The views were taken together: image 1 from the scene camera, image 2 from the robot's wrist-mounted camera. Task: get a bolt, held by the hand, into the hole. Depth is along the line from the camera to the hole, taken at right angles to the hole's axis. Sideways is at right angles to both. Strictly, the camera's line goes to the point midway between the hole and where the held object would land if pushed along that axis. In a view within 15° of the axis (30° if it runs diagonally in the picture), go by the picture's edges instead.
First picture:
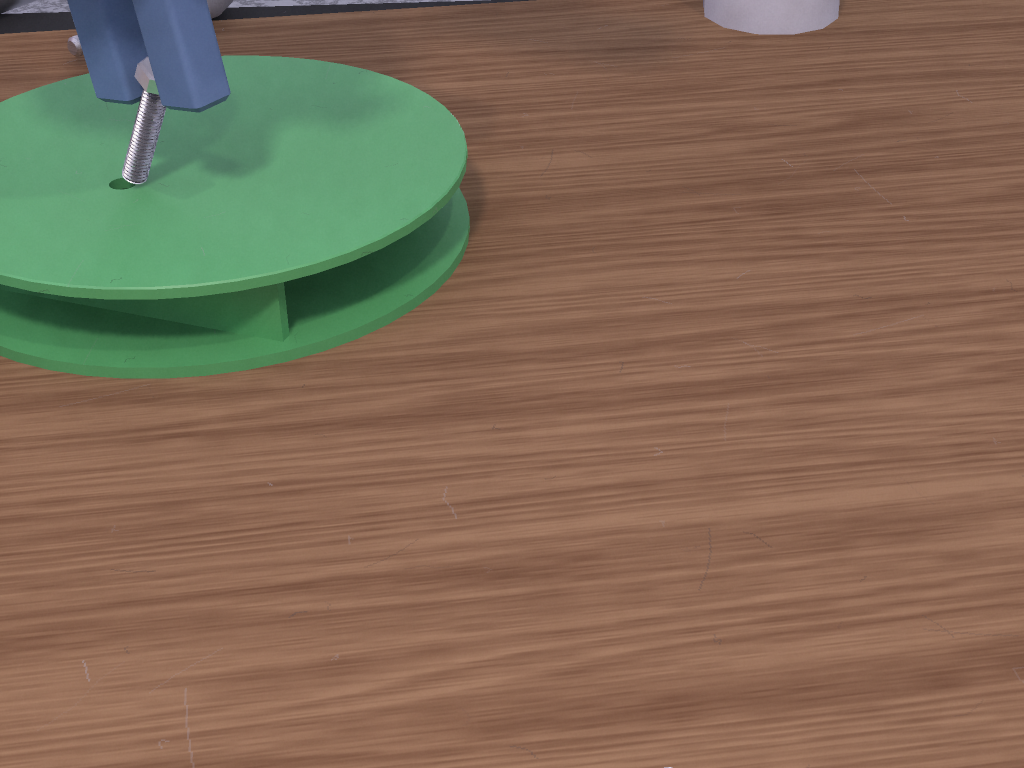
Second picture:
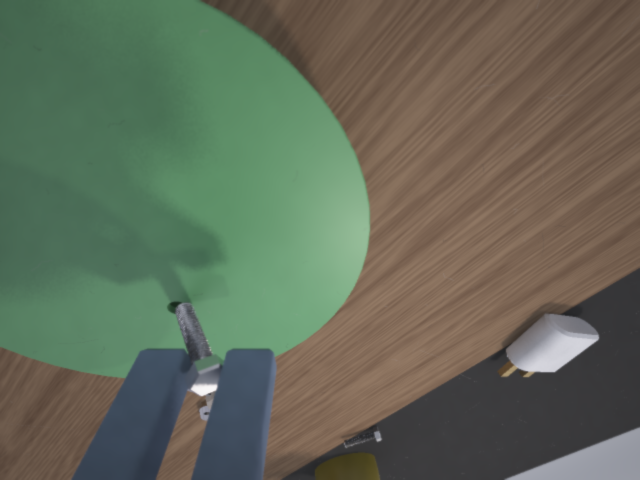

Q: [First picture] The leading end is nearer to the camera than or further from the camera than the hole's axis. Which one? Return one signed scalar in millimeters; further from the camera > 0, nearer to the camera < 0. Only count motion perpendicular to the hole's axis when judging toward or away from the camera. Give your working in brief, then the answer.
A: The first picture: leading end at (134, 176), hole at (123, 183)
The second picture: leading end at (184, 309), hole at (177, 307)
Let g be the gap along the axis, d the offset away from the first picture's camera, and s the offset to the right in the first picture
s ≈ 2.7 mm
In the first picture it looks 1.2 mm out along the axis: 0.91 g + 0.41 d = 1.2
In the second picture it looks 2.2 mm across the axis (right is positive): -0.99 d + 0.17 s = 2.2
Solving: g = 2.1 mm, d = -1.8 mm
Final answer: -1.8

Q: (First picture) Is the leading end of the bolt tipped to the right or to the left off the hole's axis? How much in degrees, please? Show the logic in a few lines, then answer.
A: Leading end at (134, 176)
20 mm back along its center line: (151, 109)
If it were straight, that would be at (121, 95)
The difference has a component of 27.9 px to the right
At about 4.56 px/mm, that's 27.9 / 4.56 = 6.1 mm
Its rear end leans asin(6.1 / 20) = 18° that way, so its leading end points to the left
Final answer: 18 degrees left

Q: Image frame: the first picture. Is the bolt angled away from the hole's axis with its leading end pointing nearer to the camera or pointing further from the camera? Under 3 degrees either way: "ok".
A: Further

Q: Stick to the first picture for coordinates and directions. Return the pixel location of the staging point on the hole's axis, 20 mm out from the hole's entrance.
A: (109, 103)

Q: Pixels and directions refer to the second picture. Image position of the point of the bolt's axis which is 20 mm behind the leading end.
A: (199, 350)

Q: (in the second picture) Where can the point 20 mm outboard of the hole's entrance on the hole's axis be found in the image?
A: (161, 360)

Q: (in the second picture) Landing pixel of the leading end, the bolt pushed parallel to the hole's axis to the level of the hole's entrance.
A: (185, 304)

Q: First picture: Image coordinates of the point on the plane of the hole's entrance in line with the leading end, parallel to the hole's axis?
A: (135, 185)

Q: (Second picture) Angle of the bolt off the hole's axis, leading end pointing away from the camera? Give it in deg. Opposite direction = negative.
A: +15

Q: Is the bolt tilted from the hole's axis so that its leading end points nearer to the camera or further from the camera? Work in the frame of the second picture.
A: Further

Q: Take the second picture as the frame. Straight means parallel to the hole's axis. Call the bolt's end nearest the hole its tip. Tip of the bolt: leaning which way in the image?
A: Left
